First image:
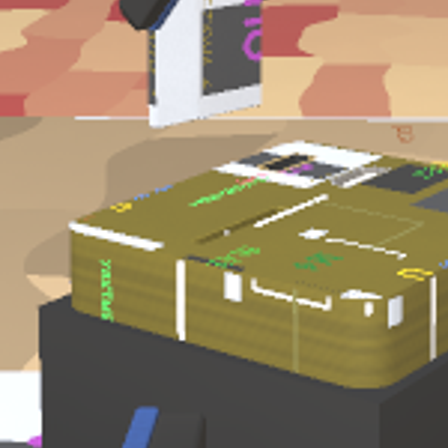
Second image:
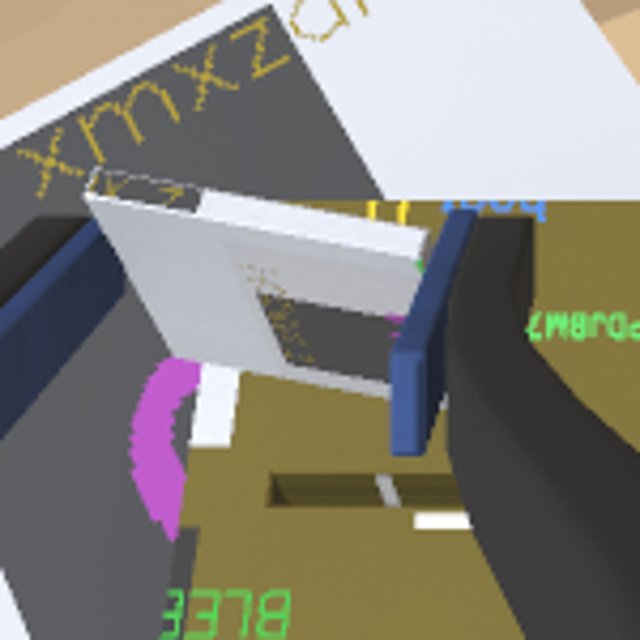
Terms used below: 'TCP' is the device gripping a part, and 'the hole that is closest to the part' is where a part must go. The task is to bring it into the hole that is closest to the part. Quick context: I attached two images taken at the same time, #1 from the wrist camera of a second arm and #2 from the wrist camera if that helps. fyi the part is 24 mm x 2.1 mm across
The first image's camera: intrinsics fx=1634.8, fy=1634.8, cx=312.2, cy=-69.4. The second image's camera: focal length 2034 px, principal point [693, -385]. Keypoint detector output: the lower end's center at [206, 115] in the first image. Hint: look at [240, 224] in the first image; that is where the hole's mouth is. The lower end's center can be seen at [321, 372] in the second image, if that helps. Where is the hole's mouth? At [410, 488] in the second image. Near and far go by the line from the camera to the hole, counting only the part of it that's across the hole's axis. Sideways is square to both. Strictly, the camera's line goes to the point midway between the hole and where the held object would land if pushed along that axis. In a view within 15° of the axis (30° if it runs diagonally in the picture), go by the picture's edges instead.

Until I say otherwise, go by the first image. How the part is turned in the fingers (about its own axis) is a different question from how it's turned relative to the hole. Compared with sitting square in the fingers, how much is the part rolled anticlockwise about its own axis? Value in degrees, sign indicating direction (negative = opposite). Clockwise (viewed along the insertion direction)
-11
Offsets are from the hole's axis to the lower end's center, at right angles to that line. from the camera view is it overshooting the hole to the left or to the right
to the left
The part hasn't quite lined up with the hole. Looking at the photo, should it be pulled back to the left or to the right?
It should be pulled back to the right.
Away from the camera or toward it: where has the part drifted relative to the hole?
Toward it
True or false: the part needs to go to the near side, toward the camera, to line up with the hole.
False
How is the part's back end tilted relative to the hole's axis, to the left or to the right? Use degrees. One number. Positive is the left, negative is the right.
0
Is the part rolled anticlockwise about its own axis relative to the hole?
no
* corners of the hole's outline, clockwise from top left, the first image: [191, 240], [276, 206], [287, 208], [202, 243]
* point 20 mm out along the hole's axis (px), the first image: [239, 114]
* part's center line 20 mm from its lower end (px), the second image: [282, 278]
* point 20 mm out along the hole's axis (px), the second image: [383, 413]
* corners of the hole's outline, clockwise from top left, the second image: [272, 473], [551, 473], [549, 503], [269, 503]
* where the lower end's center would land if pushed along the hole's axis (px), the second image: [354, 452]
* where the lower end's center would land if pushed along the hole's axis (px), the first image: [208, 228]
